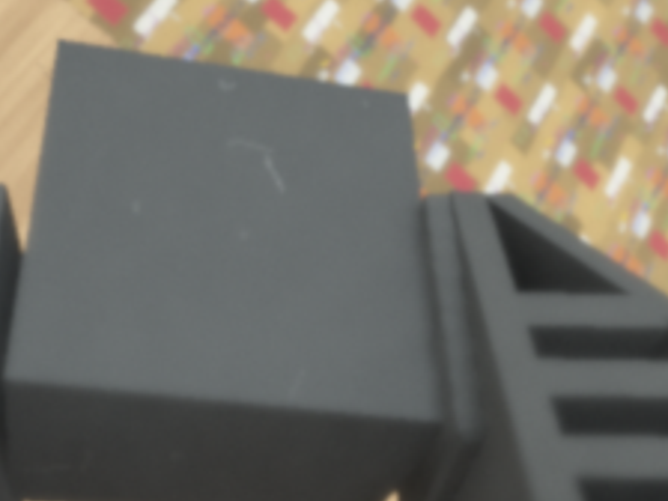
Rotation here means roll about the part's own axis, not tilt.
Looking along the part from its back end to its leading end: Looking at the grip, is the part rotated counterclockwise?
No

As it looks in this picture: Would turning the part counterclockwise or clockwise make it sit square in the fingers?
Counterclockwise
